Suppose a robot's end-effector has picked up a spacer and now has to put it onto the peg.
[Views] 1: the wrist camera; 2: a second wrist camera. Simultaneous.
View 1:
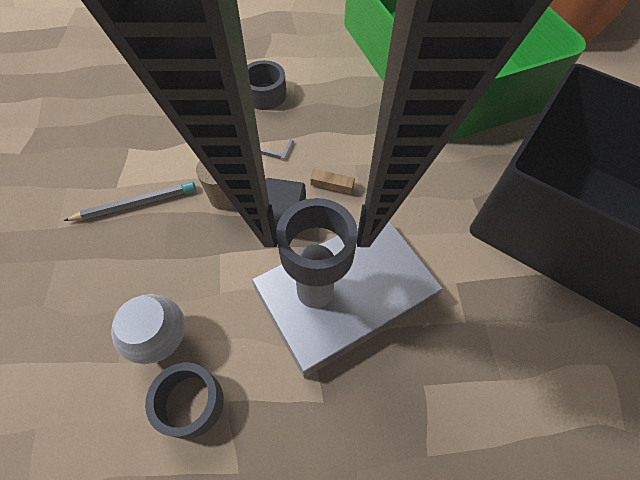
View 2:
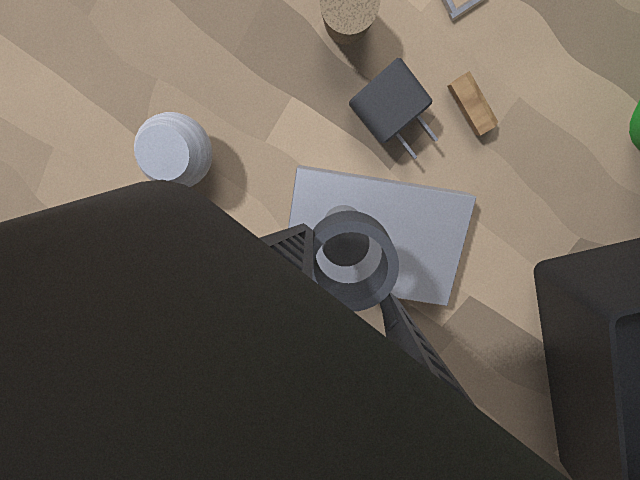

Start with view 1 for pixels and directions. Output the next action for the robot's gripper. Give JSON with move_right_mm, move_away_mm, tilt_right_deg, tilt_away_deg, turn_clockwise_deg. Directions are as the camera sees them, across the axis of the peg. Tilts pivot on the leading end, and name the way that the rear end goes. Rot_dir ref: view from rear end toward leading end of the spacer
{"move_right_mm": -1.0, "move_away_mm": -0.2, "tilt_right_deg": 0, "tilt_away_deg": 0, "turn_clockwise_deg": 0}
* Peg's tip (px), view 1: (314, 262)
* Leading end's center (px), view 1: (317, 252)
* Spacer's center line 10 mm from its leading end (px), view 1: (317, 242)
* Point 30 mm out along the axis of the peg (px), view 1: (314, 231)
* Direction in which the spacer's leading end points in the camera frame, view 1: [0.00, 0.48, 0.88]
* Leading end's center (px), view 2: (348, 252)
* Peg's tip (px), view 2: (345, 243)
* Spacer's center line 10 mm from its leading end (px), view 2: (349, 260)
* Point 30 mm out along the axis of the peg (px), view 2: (348, 266)
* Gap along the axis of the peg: 10.7 mm
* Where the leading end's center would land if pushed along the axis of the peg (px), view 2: (347, 245)
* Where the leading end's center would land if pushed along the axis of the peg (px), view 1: (317, 262)
